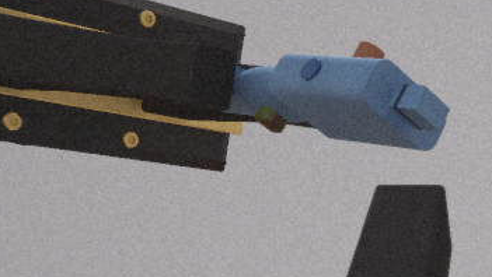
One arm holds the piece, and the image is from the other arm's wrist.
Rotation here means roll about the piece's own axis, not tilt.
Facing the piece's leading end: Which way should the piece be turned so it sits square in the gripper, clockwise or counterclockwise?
counterclockwise
